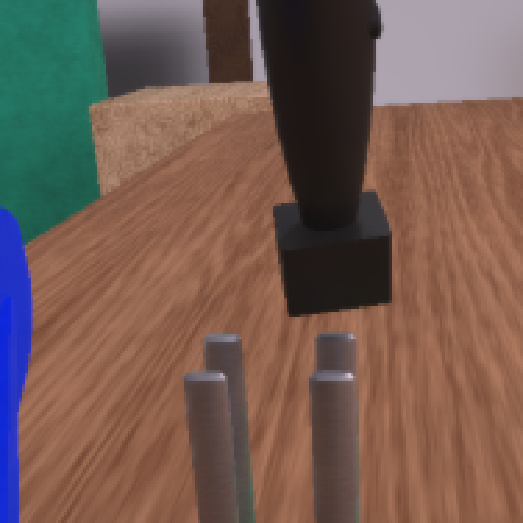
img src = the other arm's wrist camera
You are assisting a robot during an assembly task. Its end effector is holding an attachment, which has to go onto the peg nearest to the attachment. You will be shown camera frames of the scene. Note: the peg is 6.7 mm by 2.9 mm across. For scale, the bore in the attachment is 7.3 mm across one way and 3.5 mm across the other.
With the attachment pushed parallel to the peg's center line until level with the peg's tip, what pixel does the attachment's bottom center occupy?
(335, 333)

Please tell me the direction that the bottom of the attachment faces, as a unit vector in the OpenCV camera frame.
[0.13, 0.75, 0.65]

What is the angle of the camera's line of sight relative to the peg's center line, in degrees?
68°

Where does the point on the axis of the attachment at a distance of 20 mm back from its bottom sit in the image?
(327, 177)

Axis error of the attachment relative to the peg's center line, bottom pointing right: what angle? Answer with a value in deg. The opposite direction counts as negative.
1

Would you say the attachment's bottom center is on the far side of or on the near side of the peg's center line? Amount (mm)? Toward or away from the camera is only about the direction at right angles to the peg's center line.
0 mm

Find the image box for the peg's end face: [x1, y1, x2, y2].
[319, 332, 351, 335]

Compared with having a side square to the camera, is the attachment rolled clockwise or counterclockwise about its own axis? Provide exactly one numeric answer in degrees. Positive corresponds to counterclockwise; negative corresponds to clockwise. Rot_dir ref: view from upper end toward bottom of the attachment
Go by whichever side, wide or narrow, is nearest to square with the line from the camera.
7

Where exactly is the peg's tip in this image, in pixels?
(335, 333)

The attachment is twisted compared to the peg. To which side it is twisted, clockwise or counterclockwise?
Counterclockwise

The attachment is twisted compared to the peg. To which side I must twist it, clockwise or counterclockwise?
Clockwise

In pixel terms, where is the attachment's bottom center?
(334, 287)

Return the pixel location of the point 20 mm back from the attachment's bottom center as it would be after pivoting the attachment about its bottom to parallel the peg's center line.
(330, 159)

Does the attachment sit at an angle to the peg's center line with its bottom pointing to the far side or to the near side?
far side

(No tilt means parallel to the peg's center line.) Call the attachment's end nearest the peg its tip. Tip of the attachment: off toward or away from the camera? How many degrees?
Away, 20°

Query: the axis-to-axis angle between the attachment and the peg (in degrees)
20°
